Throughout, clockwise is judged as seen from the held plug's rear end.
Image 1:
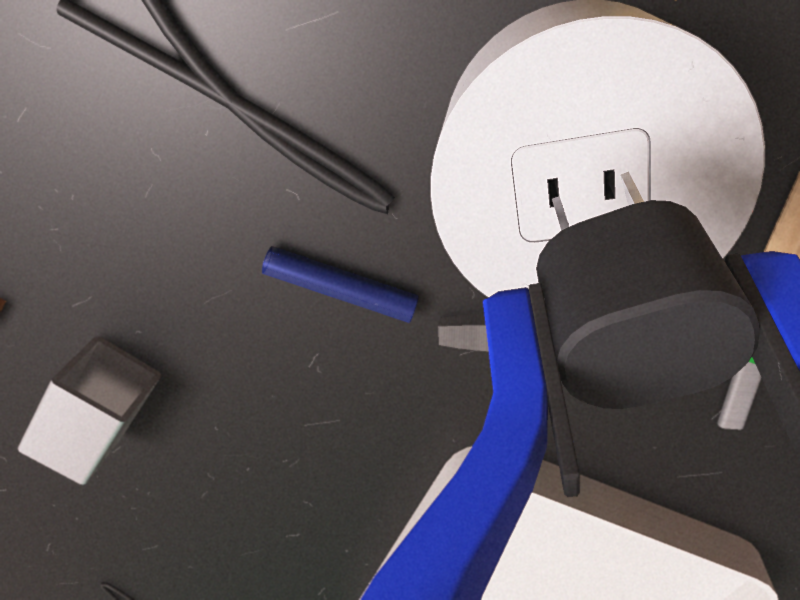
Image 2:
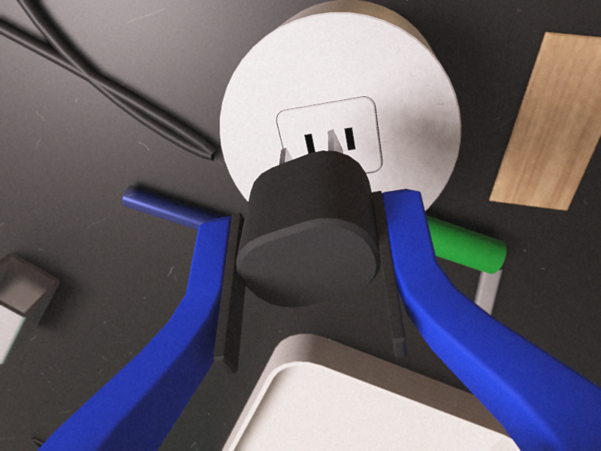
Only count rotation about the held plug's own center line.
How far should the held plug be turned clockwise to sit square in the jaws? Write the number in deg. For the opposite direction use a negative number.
+12
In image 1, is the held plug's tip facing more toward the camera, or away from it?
away
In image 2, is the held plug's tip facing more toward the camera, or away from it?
away
